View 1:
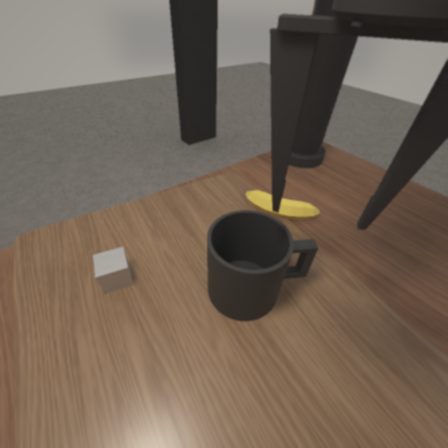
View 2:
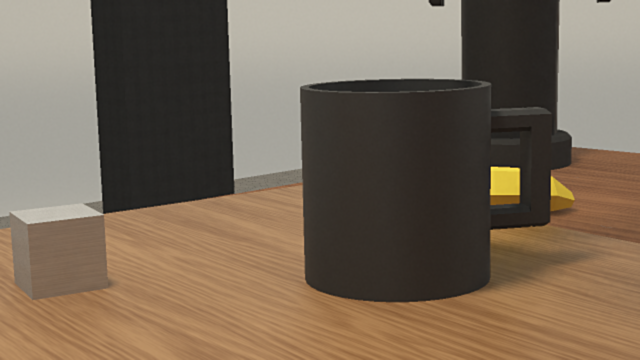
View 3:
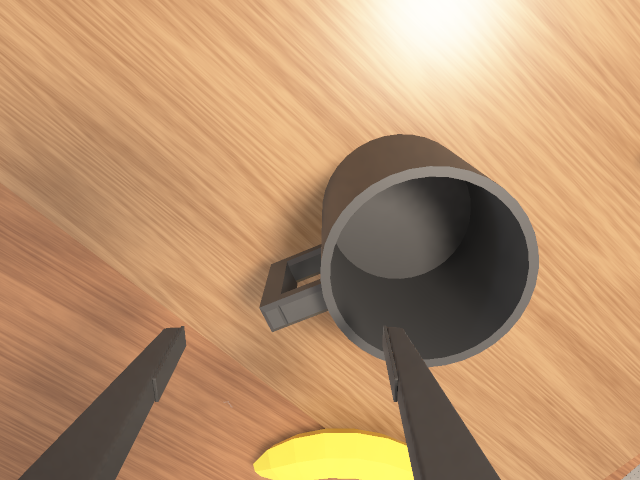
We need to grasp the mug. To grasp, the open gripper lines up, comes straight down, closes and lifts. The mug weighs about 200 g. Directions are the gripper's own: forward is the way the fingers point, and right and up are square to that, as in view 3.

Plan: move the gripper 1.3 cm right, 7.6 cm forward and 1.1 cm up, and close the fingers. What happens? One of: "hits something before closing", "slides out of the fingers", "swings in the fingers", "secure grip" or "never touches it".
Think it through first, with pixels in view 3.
Open fingertips: (257, 225) and (395, 225)
Their height above the table: 3.6 cm
Way in: clear.
The fingers overlap it by 4.5 cm from their tips.
Width at the pads: 0.3 cm
Once gripped, the pads press on it head-on.
Weight: about 200 g
Center of mass: (396, 237), 3.2 cm horizontally from the middle of where it's gripped
The pads can hold that.
Answer: secure grip

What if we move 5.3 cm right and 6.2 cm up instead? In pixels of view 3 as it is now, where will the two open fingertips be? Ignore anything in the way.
(364, 125) and (594, 124)

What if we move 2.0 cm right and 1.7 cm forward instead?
(258, 310) and (438, 309)
